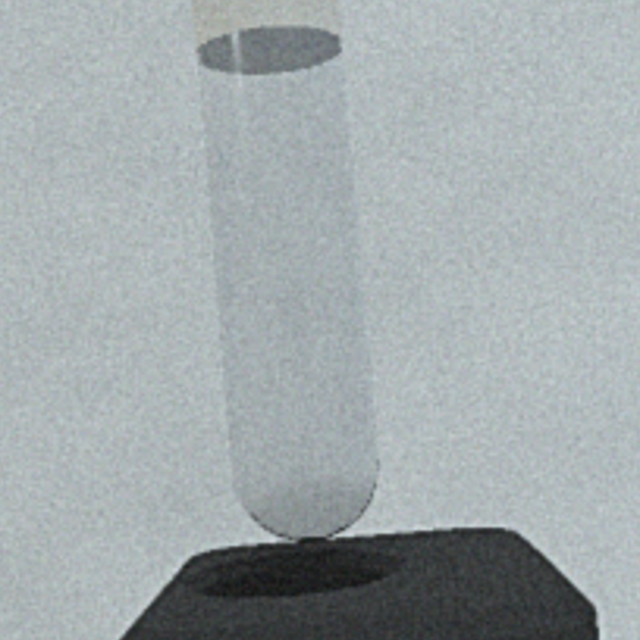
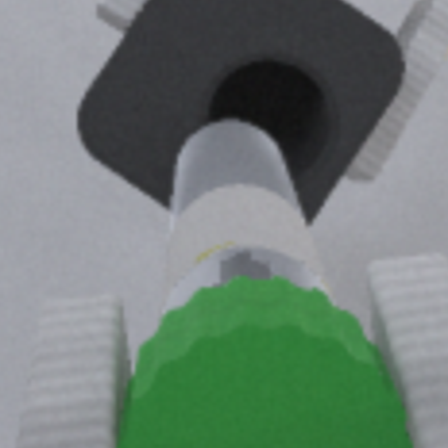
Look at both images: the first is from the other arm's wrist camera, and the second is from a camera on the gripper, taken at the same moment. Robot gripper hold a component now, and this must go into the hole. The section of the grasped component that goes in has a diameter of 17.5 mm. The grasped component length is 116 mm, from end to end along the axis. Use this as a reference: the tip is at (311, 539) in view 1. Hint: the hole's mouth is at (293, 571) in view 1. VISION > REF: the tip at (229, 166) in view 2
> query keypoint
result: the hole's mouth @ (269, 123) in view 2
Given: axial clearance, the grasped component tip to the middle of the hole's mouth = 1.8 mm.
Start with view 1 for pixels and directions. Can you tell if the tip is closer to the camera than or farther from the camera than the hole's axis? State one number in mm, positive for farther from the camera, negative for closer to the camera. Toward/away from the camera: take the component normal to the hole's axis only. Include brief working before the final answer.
Tip at (311, 539), hole at (293, 571)
Gap along the axis ≈ 1.8 mm
Pushed straight in, it lands at (312, 554)
Its miss has a component of 15.6 px farther from the camera
Scale that way ≈ 1.68 px/mm
Offset = 15.6 / 1.68 = 9.3 mm
So: 9.3

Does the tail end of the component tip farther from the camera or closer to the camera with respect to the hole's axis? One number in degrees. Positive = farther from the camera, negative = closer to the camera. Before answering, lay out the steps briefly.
If it were straight, the component would be seen about 81° from end-on
It's seen about 81° from end-on
Its tail end leans 81 - 81 = 0°
So: 0
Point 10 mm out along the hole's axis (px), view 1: (285, 478)
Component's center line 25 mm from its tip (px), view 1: (293, 325)
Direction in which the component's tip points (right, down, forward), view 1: [0.09, 1.00, -0.03]
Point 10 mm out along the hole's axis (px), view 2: (272, 132)
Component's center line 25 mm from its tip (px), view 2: (233, 199)
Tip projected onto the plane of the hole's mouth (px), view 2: (228, 164)
